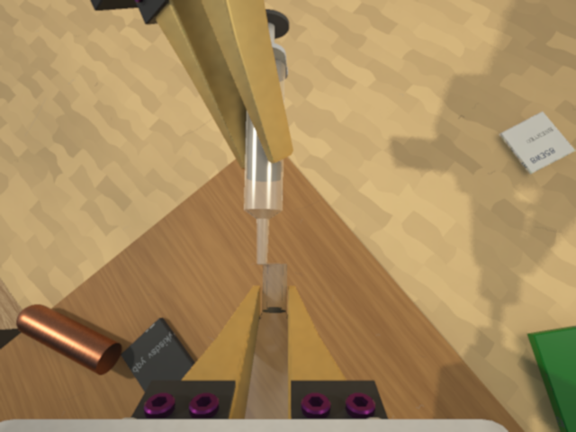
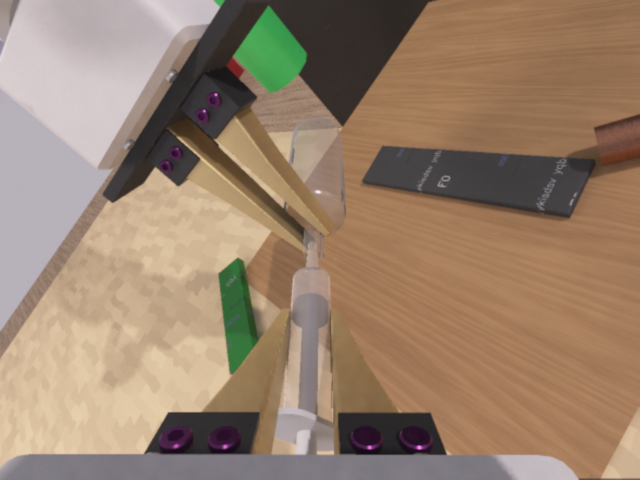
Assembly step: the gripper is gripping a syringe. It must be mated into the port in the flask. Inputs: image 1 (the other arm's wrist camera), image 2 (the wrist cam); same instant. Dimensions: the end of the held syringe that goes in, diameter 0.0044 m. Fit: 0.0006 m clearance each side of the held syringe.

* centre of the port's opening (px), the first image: [275, 263]
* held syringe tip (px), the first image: [261, 263]
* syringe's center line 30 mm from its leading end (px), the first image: [263, 178]
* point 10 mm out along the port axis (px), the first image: [275, 236]
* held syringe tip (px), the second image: [312, 244]
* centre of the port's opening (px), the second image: [313, 255]
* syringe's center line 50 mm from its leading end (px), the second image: [309, 356]
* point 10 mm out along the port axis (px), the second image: [313, 273]
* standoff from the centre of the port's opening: 0 mm
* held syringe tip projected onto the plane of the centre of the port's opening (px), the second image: [312, 244]
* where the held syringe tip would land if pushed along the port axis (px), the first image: [261, 264]
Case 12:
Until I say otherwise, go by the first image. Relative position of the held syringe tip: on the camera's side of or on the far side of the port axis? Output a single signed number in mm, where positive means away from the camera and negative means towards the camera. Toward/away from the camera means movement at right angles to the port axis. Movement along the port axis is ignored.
-4
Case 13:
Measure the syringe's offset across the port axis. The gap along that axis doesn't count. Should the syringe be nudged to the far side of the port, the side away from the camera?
Yes
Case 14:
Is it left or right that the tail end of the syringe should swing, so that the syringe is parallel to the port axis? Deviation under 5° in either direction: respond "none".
none
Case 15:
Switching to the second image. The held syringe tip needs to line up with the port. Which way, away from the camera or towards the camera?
away
